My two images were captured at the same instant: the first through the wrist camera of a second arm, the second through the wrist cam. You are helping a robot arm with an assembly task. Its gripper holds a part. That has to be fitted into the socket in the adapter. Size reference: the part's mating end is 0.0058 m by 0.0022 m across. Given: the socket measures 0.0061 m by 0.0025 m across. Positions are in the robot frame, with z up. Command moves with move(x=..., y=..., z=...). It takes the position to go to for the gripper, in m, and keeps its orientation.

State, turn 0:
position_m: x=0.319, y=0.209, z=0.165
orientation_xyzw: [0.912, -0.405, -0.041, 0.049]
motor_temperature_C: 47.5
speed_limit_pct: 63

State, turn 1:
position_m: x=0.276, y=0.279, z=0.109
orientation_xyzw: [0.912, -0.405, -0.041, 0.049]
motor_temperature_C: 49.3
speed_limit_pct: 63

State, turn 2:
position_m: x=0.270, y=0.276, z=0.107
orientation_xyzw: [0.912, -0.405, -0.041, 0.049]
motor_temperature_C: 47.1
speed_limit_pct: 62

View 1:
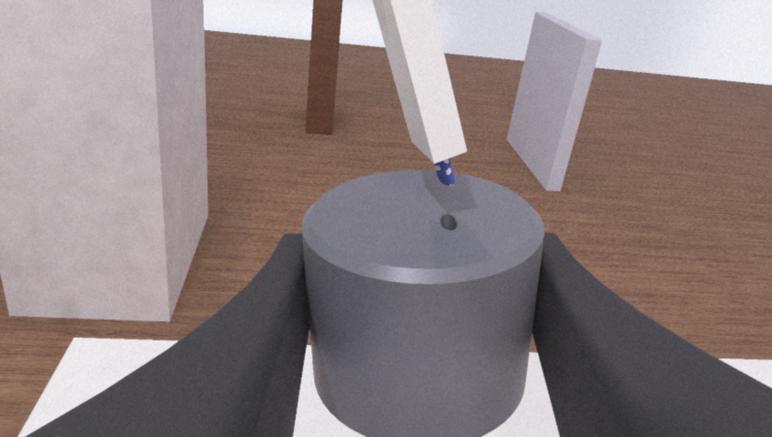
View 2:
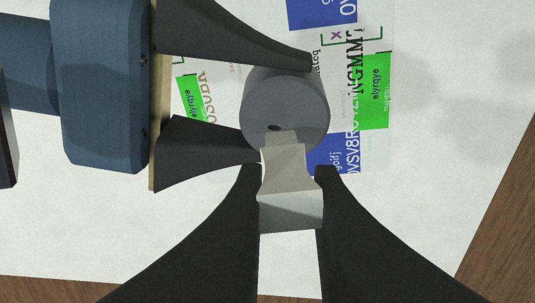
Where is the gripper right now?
x=0.270, y=0.276, z=0.107

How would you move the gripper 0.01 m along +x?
move(x=0.280, y=0.276, z=0.107)
